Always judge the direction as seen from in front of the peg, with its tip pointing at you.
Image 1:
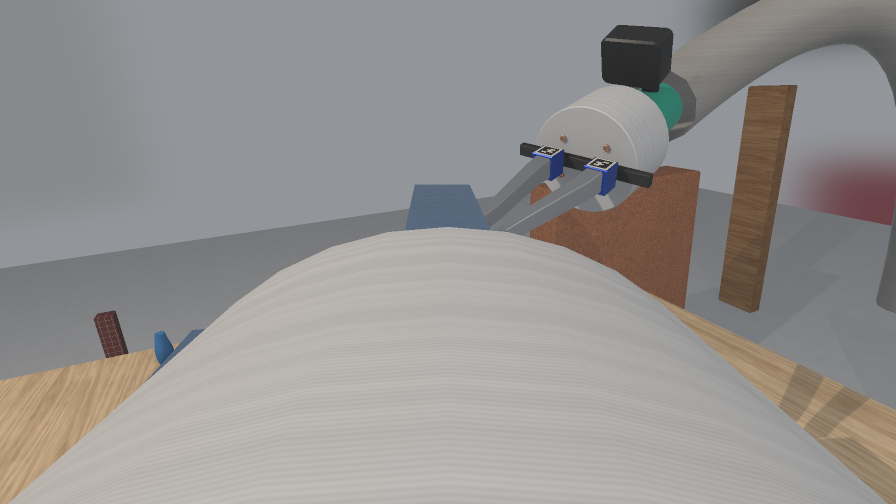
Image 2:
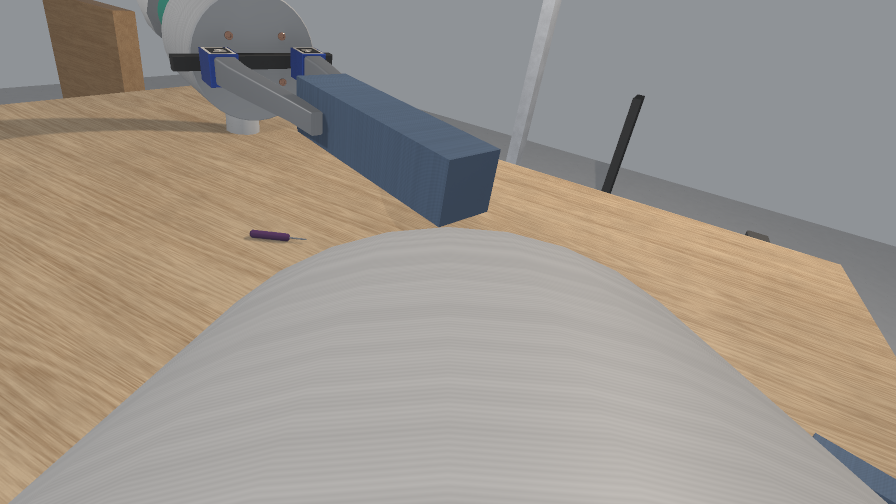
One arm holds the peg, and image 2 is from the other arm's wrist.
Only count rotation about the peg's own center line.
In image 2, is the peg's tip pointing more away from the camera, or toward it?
toward
